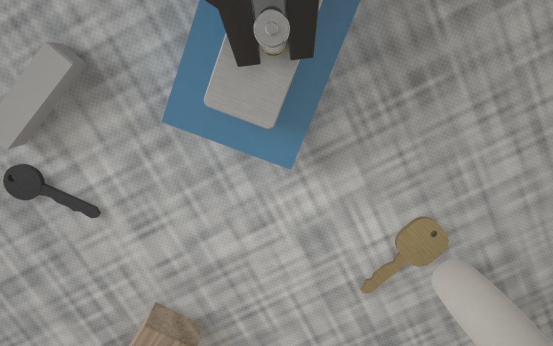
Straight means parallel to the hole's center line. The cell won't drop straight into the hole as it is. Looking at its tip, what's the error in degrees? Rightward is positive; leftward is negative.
+2°

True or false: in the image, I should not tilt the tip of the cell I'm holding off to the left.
False

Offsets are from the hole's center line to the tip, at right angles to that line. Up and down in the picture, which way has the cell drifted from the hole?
Down

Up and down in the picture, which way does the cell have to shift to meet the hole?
Up
